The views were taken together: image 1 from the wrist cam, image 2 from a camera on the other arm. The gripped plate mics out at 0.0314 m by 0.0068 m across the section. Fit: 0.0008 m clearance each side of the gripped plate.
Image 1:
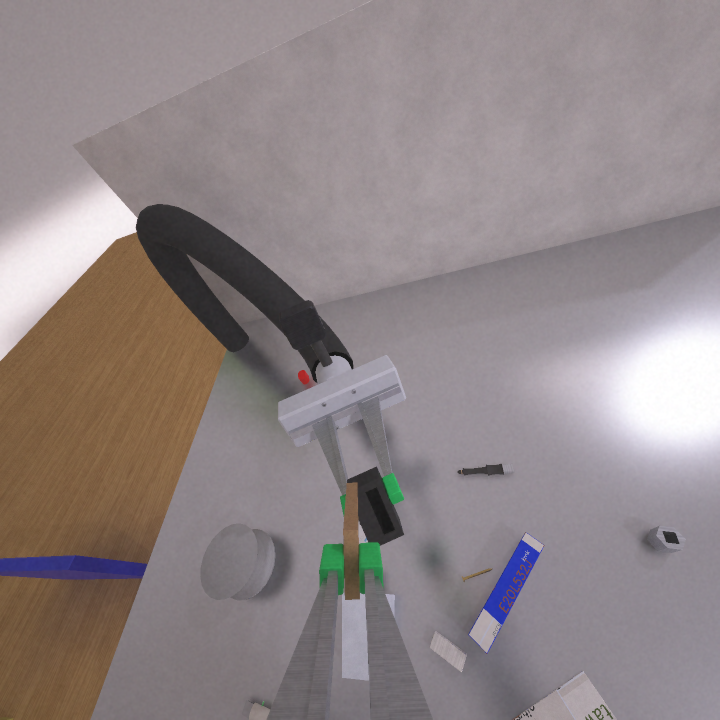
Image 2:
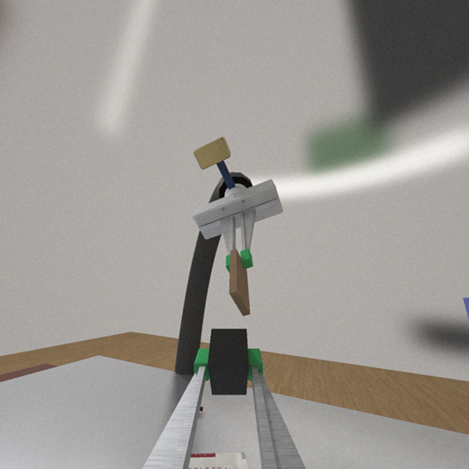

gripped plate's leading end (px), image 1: [352, 507]
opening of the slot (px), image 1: [380, 511]
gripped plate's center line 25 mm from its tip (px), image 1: [352, 527]
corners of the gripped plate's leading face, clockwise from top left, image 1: [346, 482], [357, 482], [358, 531], [348, 531]
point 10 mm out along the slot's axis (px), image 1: [381, 518]
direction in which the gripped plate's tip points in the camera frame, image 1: [-0.01, 0.02, 1.00]
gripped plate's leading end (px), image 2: [240, 304]
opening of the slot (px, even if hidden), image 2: [224, 345]
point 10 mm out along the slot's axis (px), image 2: [225, 333]
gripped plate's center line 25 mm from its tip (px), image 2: [239, 282]
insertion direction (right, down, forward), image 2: [0.00, 0.53, -0.85]
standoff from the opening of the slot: 23 mm
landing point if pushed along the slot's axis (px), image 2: [240, 330]
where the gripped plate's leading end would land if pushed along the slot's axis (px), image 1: [352, 492]

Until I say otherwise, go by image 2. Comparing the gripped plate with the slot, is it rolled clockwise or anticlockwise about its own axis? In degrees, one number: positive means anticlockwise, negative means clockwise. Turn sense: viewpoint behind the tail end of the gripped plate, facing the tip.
-22

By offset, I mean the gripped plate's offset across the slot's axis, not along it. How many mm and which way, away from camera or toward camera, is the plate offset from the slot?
20 mm toward the camera.

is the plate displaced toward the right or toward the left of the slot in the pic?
toward the right

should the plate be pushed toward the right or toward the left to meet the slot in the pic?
toward the left
